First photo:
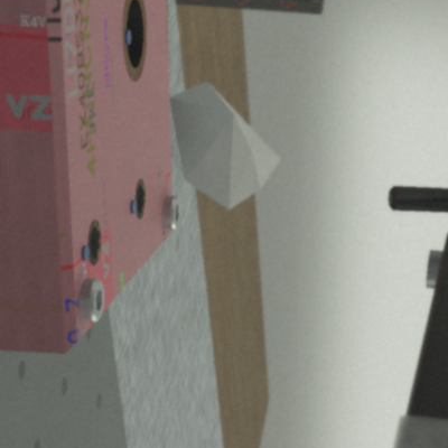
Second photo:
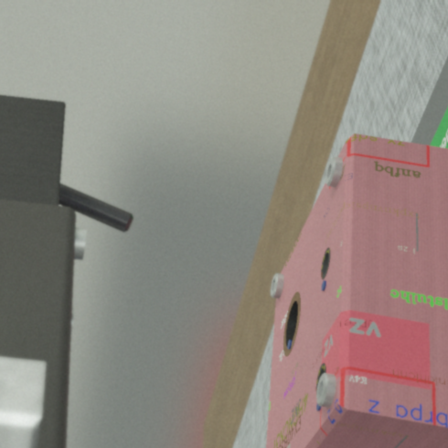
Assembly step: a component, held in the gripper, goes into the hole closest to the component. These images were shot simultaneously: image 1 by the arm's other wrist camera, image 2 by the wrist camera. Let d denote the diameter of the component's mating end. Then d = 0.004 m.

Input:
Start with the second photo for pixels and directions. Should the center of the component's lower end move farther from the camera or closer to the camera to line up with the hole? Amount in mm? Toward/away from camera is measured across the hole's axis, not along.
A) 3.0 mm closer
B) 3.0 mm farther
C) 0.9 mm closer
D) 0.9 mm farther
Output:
A
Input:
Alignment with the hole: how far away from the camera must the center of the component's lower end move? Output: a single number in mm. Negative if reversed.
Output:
-3.0
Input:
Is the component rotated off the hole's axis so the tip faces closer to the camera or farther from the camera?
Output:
Closer
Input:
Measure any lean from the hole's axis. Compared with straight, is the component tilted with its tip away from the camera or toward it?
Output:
It's tilted with its tip toward the camera.
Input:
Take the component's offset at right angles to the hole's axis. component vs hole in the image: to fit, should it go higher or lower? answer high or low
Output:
low
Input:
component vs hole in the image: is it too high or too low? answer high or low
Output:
high
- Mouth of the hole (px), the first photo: (140, 199)
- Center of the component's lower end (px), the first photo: (389, 198)
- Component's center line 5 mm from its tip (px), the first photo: (421, 199)
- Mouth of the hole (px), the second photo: (325, 263)
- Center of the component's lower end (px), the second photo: (130, 224)
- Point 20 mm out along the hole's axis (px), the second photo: (220, 245)
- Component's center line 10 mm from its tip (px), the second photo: (83, 204)
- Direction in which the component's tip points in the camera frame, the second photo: [0.90, 0.40, -0.16]
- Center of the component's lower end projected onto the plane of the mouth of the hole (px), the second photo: (323, 257)
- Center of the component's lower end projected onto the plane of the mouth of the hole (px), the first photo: (143, 182)
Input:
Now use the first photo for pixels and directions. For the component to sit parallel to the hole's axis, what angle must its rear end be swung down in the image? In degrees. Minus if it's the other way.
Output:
+1
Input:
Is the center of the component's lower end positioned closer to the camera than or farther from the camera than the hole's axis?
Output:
Farther
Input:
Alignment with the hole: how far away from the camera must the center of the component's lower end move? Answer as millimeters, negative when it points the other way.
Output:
-2.1
